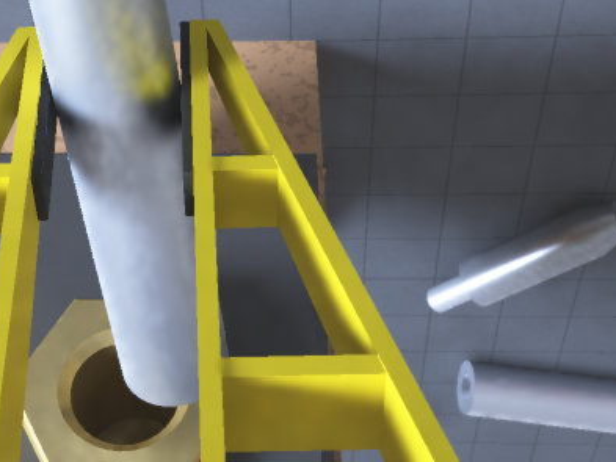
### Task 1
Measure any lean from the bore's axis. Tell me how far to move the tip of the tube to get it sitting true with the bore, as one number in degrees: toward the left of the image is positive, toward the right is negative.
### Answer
4°

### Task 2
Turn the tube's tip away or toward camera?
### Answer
away

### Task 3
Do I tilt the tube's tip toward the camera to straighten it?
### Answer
No.

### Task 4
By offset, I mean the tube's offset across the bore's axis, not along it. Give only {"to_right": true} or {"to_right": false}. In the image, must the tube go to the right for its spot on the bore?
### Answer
{"to_right": false}

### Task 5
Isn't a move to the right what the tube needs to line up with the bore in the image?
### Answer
No

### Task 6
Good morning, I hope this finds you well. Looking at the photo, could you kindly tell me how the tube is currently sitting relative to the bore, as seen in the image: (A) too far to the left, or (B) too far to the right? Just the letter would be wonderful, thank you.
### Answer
B
